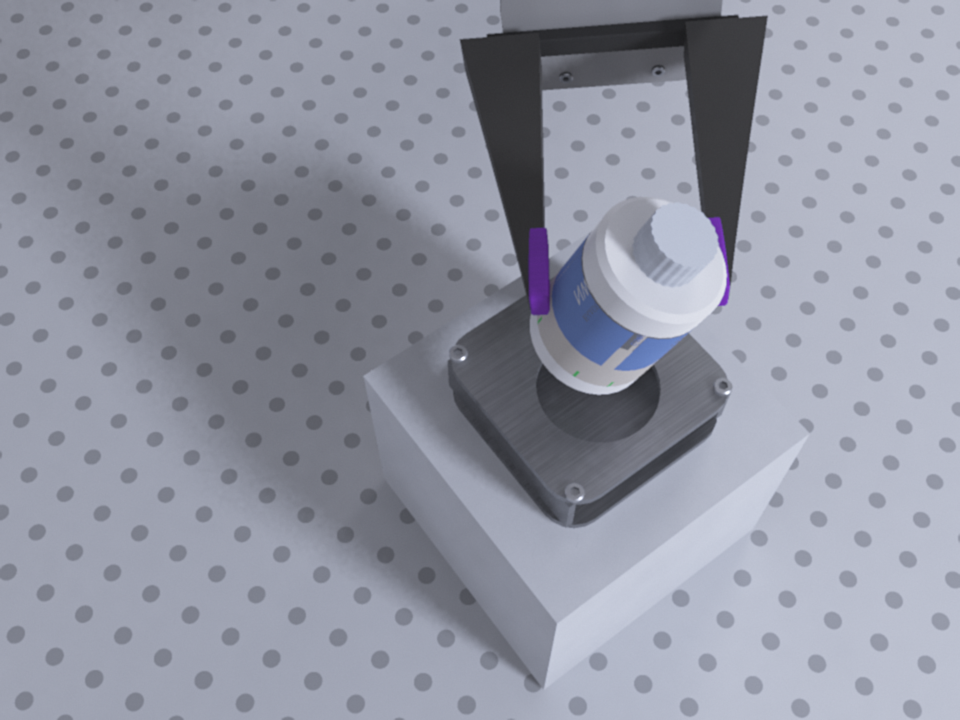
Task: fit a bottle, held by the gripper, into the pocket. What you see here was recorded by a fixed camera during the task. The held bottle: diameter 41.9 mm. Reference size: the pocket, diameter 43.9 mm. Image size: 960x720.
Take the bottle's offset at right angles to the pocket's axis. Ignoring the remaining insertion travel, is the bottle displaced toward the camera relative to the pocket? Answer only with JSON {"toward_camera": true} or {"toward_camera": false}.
{"toward_camera": false}
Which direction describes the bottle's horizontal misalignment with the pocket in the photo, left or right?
Left
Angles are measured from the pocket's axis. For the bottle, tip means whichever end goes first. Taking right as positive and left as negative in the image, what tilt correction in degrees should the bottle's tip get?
19°
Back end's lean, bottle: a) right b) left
a
